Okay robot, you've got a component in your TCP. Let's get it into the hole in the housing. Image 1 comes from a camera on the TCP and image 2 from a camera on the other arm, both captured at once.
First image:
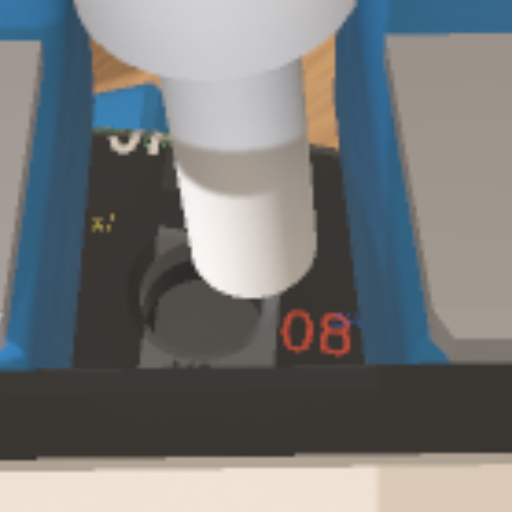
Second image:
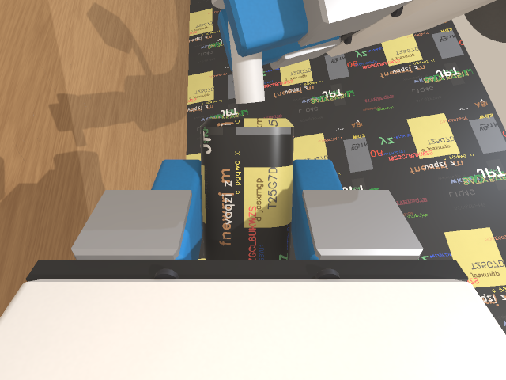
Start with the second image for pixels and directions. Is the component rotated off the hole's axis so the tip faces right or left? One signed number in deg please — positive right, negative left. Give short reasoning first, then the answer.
Tip at (250, 102)
10 mm back along its center line: (247, 72)
If it were straight, that would be at (250, 72)
The difference has a component of 2.5 px left
At about 2.86 px/mm, that's 2.5 / 2.86 = 0.9 mm
Its back end leans asin(0.9 / 10) = 5° that way, so its tip points right
=> 5
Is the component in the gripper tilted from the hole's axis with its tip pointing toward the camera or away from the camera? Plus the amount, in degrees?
6 deg away
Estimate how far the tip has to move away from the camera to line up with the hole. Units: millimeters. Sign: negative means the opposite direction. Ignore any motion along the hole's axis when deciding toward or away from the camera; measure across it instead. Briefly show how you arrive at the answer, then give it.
The second image: tip at (250, 102), hole at (254, 119)
The first image: tip at (253, 244), hole at (202, 289)
Let g be the gap along the axis, d the offset away from the second image's camera, and s the offset to the right in the second image
s ≈ -1.6 mm
In the second image it looks 5.9 mm out along the axis: 1.0 g - 0.01 d = 5.9
In the first image it looks 4.4 mm across the axis (right is positive): 0.99 d - 0.15 s = 4.4
Solving: g = 5.9 mm, d = 4.2 mm
=> -4.2
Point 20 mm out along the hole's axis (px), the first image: (198, 164)
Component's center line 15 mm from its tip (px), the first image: (238, 130)
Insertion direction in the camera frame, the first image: [0.01, 0.64, 0.77]
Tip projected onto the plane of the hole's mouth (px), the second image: (250, 119)
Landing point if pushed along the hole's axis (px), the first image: (252, 278)
